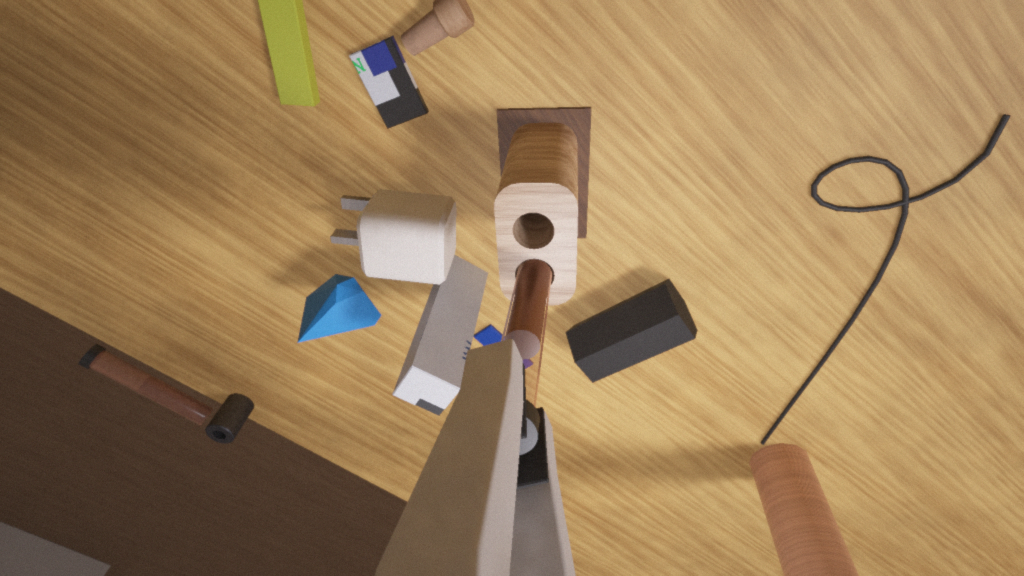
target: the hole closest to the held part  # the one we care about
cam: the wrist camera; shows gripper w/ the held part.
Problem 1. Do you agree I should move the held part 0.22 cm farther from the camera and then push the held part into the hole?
No. Tilt the held part's back end 5.1 deg farther from the camera, pivoting on its leading end. Then make that move, and push it straight in.
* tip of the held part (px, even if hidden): (534, 273)
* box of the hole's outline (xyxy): [514, 258, 554, 291]
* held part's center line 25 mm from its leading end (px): (529, 305)
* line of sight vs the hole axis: 34.6 deg
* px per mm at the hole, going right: 2.4
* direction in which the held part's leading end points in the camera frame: [0.12, -0.50, 0.85]
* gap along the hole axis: 0.16 cm
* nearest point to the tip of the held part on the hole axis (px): (534, 277)
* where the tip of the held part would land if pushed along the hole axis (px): (535, 271)
